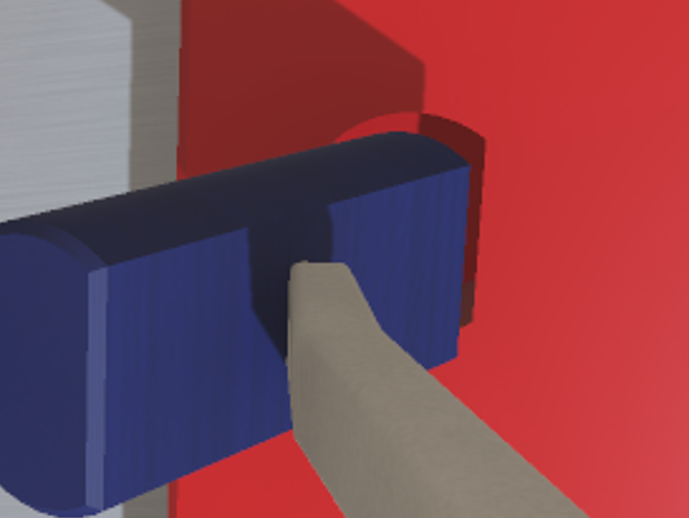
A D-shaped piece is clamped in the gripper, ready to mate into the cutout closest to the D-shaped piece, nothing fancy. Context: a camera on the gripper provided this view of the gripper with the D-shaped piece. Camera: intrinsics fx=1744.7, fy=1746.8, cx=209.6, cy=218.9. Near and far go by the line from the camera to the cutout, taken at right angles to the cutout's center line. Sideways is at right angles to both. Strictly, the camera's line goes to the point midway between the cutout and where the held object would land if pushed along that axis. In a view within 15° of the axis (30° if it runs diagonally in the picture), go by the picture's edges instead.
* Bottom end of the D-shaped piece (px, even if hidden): (410, 247)
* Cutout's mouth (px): (411, 226)
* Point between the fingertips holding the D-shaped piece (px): (121, 314)
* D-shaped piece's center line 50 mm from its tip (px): (146, 335)
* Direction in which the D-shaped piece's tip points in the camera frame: [0.64, -0.17, 0.75]
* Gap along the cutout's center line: 11.0 mm
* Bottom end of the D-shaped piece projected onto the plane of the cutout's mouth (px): (420, 225)
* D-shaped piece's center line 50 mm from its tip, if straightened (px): (349, 383)
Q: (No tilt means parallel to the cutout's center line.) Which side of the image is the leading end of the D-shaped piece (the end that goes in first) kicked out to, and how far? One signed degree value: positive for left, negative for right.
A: -25°
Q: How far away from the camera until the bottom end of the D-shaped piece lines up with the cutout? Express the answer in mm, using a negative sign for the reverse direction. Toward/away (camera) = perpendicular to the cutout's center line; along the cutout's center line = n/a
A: 0.6
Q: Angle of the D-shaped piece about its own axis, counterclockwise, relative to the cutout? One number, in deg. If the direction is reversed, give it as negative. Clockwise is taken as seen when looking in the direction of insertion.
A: 1
